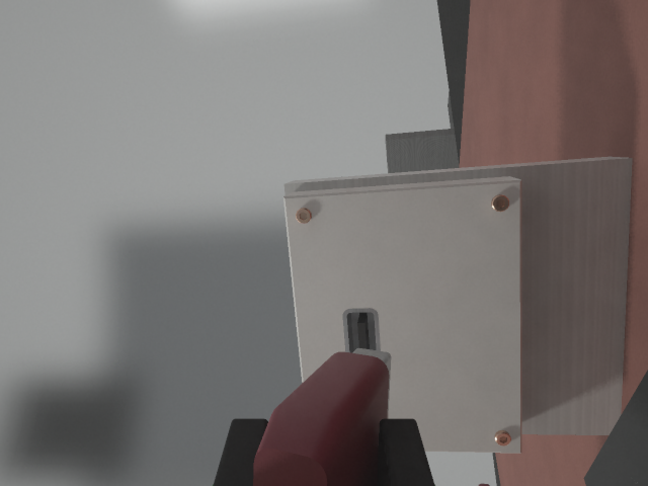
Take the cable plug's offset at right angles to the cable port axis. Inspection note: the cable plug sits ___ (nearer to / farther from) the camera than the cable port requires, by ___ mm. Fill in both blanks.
Nearer to, 7.9 mm
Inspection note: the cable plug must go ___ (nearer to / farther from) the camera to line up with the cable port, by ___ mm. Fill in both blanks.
Farther from, 7.9 mm
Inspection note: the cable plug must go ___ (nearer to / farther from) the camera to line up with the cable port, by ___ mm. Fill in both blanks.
Farther from, 7.9 mm
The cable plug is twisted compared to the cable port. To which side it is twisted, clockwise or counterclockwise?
Clockwise
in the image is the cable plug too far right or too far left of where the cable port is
too far right
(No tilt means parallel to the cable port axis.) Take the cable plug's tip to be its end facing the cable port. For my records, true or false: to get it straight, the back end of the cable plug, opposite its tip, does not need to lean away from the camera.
False
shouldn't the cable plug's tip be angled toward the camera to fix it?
yes
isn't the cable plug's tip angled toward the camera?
no
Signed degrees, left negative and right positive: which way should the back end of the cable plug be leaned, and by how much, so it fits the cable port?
+12°
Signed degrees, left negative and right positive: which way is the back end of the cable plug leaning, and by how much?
-12°
